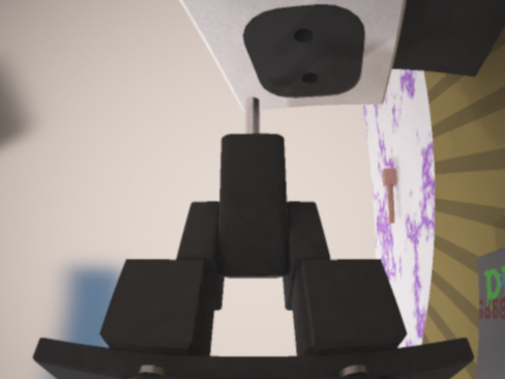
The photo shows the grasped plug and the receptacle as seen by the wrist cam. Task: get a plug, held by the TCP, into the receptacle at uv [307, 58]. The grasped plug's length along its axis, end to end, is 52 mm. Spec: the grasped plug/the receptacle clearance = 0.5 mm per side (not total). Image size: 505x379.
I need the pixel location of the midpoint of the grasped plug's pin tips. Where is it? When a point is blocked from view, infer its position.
(252, 116)

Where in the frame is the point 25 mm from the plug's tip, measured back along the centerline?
(253, 186)

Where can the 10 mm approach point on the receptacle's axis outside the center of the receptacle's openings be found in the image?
(310, 84)

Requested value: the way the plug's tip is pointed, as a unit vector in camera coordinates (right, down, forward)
[-0.01, -0.99, 0.13]

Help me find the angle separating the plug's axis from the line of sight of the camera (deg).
57

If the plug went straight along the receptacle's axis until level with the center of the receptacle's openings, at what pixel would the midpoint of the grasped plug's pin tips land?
(253, 96)

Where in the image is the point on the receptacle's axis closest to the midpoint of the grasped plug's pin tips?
(309, 80)

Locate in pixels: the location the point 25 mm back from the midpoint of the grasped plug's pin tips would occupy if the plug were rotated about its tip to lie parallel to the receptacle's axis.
(250, 186)

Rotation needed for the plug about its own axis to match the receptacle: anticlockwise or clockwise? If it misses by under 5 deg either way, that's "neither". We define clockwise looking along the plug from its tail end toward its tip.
Anticlockwise

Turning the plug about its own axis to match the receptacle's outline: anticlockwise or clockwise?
Anticlockwise

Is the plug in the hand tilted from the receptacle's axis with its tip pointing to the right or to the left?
Left

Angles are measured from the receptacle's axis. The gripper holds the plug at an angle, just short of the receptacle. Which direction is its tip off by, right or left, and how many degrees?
Left, 2 degrees

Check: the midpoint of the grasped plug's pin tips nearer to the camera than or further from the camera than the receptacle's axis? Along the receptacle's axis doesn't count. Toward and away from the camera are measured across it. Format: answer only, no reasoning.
Further
